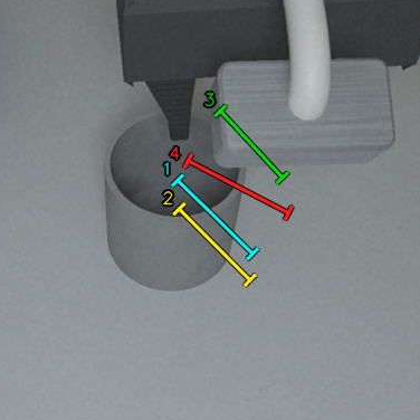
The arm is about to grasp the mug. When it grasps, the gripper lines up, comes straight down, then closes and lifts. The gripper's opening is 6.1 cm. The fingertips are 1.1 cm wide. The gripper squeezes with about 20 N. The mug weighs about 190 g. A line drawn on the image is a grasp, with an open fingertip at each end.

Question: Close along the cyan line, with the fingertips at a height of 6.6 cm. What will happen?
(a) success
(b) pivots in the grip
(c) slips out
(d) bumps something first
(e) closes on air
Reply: a
